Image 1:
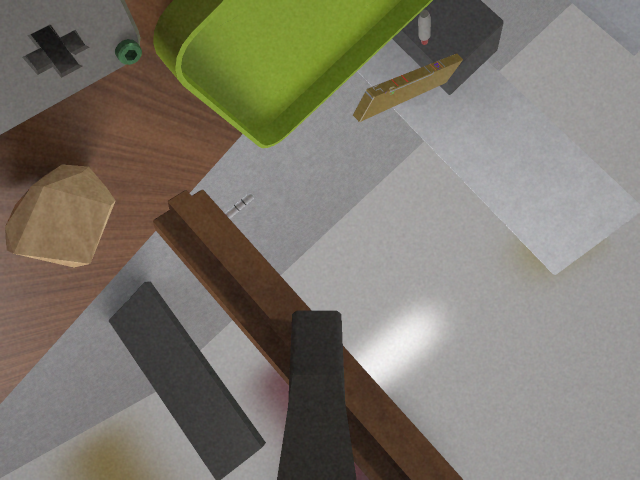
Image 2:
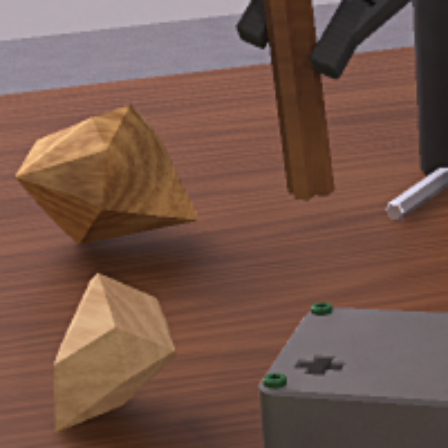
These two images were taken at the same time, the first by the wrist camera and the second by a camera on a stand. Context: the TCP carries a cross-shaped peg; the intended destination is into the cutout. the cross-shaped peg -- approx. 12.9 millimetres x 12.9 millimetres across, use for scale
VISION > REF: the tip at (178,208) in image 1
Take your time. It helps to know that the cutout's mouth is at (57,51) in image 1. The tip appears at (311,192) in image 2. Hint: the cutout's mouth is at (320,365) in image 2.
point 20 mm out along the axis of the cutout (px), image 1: (100,107)
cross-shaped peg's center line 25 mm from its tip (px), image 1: (252,292)
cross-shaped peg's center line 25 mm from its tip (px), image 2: (301,110)
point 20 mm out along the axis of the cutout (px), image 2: (315,300)
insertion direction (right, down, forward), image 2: [0.08, 0.98, 0.18]
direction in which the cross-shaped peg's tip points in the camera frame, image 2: [0.14, 0.97, 0.22]
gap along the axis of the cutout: 53 mm
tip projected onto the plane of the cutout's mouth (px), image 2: (322,365)
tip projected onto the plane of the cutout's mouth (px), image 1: (56,49)
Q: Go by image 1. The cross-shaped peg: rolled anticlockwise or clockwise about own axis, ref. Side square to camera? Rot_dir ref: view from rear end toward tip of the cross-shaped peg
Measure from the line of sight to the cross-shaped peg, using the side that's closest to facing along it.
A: clockwise
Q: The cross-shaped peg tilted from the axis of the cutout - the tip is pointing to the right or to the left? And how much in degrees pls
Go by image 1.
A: 4° left
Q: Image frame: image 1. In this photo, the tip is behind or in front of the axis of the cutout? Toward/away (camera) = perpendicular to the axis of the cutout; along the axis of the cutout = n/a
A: in front
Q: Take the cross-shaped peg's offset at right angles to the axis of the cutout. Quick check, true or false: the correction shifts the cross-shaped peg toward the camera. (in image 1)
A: False
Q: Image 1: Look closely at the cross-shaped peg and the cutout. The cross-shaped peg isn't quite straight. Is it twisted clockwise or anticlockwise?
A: clockwise
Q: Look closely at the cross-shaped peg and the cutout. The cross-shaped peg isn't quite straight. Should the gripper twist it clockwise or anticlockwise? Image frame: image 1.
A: anticlockwise
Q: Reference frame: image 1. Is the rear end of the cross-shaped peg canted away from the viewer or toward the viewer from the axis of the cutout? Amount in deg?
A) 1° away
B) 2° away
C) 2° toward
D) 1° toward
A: B
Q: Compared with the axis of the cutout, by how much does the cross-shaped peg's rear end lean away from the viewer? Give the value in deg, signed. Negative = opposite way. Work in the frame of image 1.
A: 2
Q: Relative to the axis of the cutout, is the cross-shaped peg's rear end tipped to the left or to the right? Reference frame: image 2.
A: left
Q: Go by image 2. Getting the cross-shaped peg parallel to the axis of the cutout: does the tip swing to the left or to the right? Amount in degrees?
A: 3° left
